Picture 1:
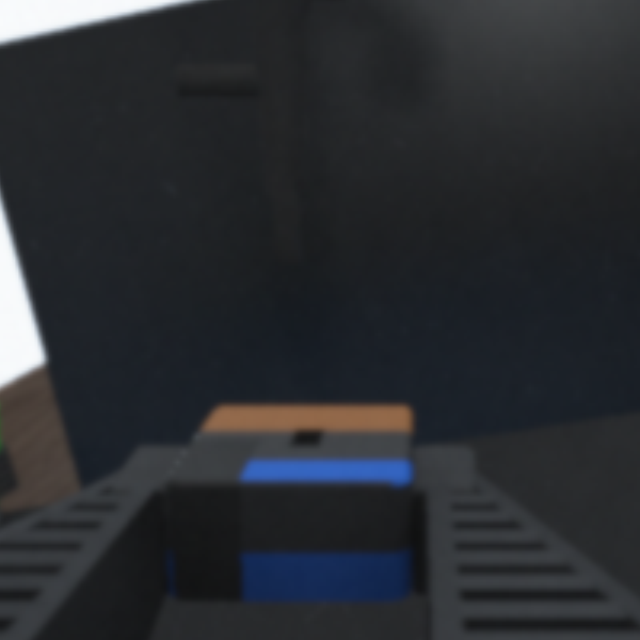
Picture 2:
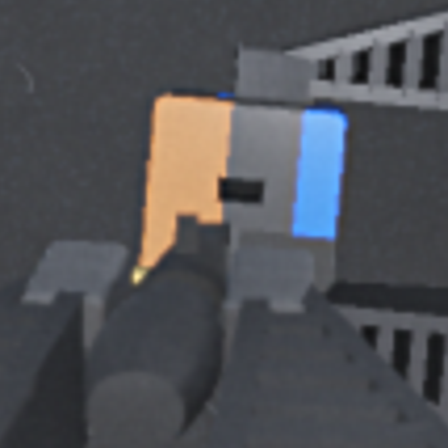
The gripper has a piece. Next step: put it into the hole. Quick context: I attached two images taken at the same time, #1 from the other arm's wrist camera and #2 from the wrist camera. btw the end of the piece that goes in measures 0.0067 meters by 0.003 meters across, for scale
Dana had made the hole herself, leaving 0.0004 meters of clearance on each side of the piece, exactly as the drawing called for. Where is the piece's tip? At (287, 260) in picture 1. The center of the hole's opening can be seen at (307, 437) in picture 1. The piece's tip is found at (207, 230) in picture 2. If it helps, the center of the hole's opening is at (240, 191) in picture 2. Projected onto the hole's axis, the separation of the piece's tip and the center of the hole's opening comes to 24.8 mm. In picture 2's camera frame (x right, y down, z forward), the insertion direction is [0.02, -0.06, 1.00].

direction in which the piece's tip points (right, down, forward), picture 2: [0.00, -0.06, 1.00]
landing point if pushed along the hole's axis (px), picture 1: (292, 430)
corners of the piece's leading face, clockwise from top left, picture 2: (185, 220), (230, 221), (229, 241), (185, 240)
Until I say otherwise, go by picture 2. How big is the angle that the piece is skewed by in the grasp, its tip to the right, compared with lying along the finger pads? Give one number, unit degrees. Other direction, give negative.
-2
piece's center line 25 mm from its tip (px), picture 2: (193, 267)
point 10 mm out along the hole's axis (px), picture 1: (305, 368)
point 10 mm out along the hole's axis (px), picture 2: (236, 200)
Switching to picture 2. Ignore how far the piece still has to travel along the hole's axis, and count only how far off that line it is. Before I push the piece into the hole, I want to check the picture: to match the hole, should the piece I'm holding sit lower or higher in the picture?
higher
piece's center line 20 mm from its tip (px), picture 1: (283, 113)
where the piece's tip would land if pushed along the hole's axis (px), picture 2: (221, 203)
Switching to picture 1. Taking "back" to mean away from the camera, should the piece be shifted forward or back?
forward
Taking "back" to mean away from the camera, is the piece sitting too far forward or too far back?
too far back
